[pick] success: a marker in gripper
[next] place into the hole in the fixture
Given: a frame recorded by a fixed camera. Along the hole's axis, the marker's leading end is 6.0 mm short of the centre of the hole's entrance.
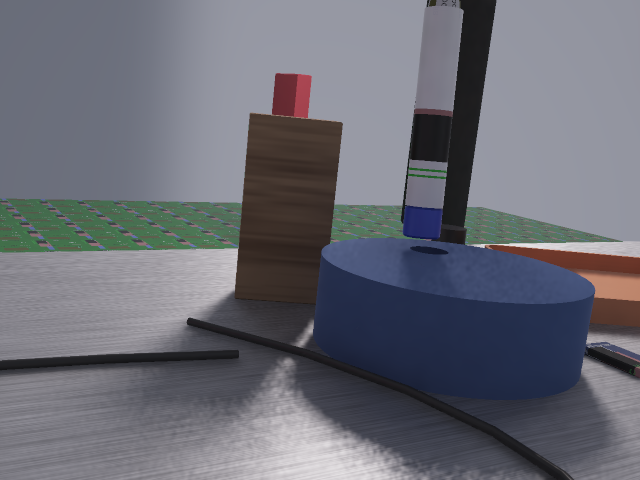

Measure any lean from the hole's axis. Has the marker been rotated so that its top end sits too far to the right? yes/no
no

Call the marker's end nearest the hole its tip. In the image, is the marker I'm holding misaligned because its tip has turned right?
Yes

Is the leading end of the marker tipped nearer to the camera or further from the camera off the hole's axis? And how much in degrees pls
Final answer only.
nearer, 4 degrees

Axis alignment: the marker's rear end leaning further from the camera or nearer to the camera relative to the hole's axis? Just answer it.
further

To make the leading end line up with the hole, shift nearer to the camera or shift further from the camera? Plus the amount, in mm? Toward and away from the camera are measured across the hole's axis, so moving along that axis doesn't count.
Can't tell exactly from this view: somewhere between 1.0 mm nearer and 11.0 mm further. I'd look again from closer, or from another side.
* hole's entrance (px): (429, 250)
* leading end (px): (420, 237)
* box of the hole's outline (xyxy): [410, 246, 448, 254]
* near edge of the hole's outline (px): (428, 253)
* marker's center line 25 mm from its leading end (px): (426, 182)
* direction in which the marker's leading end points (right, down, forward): [-0.08, 0.99, 0.11]
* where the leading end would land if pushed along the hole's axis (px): (419, 249)
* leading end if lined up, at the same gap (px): (430, 237)
